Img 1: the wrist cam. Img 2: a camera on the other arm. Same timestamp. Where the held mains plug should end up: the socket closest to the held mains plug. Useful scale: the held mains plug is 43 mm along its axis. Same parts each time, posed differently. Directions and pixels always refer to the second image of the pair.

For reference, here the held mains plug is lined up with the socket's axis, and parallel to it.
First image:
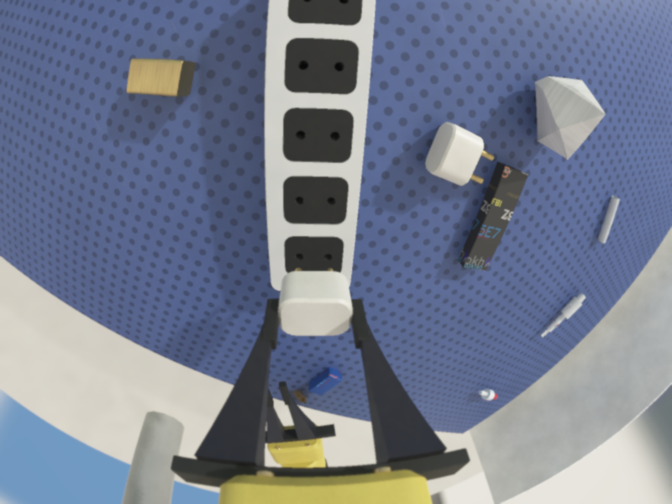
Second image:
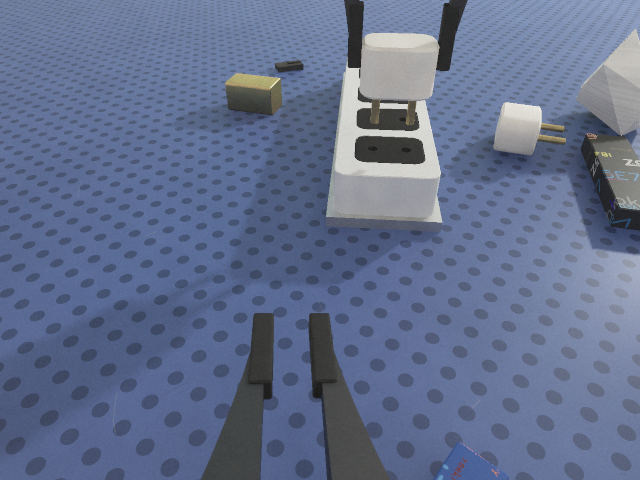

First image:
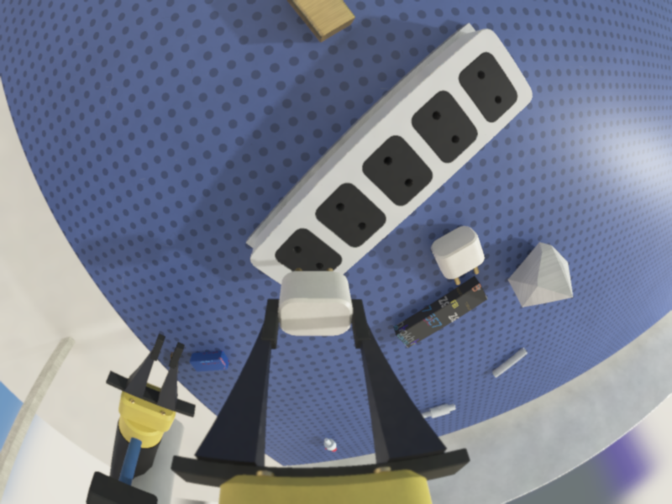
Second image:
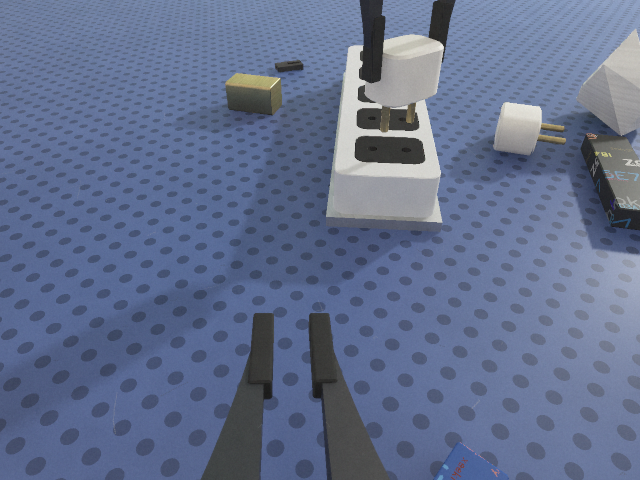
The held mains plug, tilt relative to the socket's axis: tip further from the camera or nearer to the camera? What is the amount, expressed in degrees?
0°
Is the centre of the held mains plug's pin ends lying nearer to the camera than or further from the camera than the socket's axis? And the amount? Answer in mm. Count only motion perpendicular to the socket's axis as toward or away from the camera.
2 mm further
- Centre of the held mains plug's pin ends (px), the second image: (397, 126)
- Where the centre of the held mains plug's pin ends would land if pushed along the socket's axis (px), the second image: (394, 148)

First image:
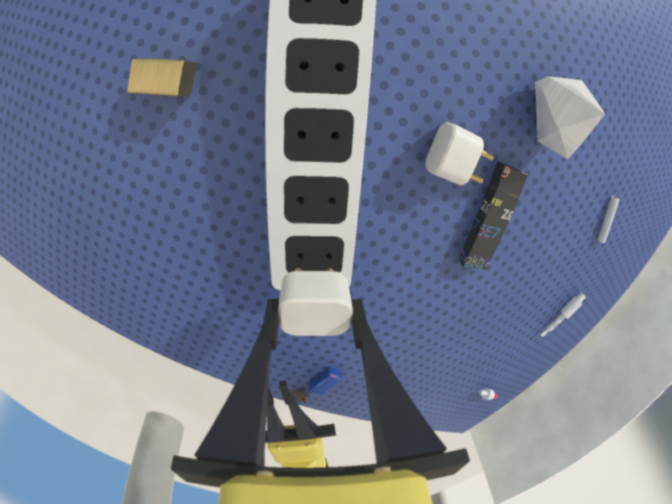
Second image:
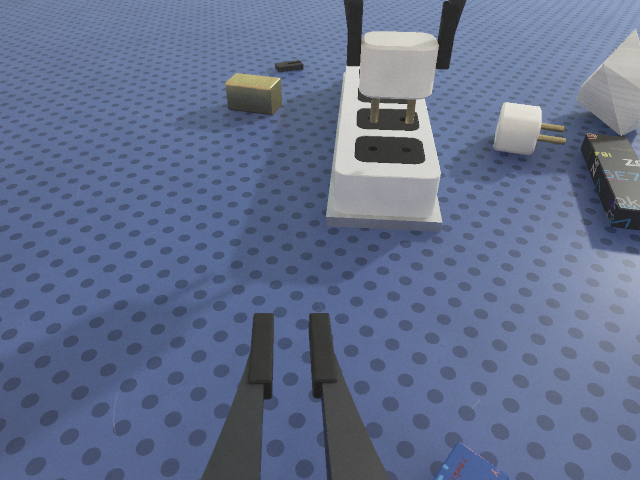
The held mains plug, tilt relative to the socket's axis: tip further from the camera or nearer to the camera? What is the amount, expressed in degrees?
0°
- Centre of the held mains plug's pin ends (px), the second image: (391, 122)
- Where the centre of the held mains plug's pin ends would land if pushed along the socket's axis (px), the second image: (388, 149)

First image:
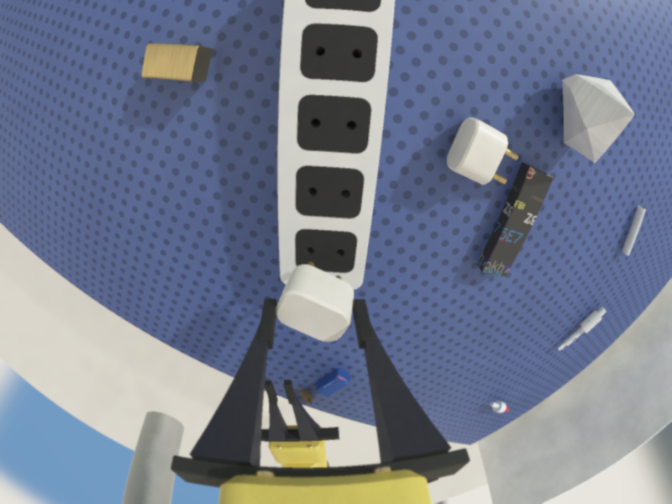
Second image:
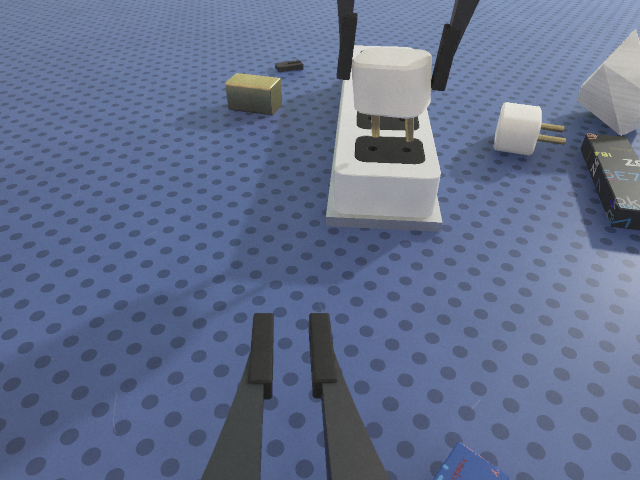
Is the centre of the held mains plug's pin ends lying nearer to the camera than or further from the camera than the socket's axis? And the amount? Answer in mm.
7 mm nearer
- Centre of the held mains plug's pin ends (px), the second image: (392, 138)
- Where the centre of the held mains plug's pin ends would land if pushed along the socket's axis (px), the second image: (390, 155)

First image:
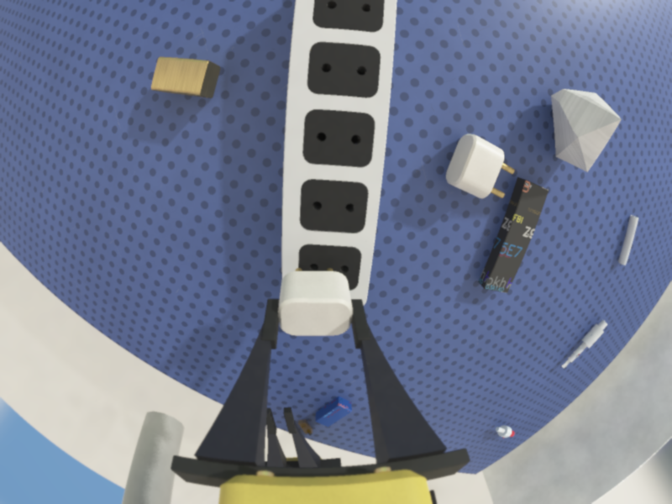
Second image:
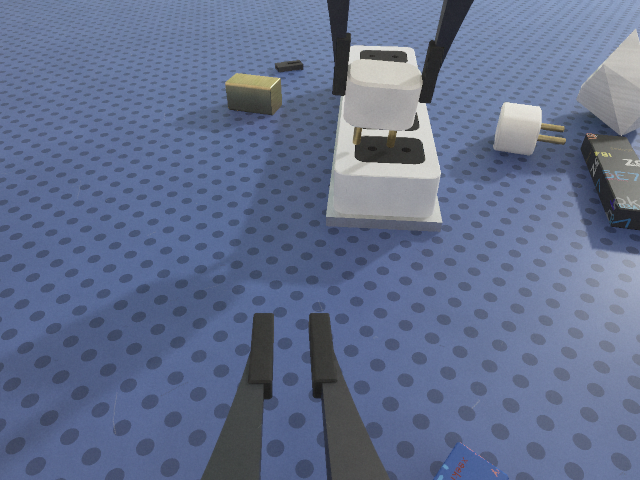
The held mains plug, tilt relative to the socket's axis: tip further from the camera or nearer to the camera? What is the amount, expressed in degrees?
8° further
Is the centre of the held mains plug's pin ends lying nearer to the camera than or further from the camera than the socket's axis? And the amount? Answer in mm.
1 mm nearer
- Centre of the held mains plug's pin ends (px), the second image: (373, 144)
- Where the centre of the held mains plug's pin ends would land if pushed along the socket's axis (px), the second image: (372, 149)

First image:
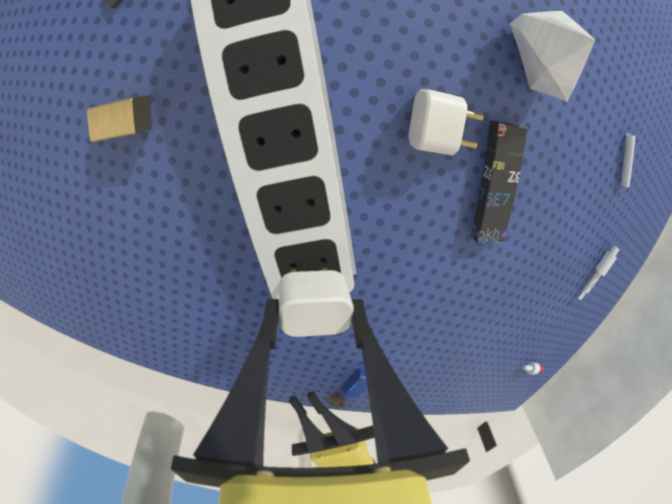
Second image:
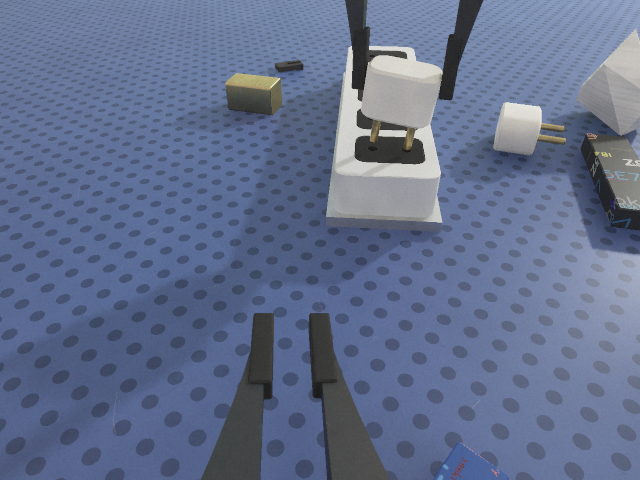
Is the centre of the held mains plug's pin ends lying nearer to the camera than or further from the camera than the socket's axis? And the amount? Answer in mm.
3 mm nearer
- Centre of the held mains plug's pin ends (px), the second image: (390, 145)
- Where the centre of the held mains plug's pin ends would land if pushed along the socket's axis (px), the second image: (389, 151)
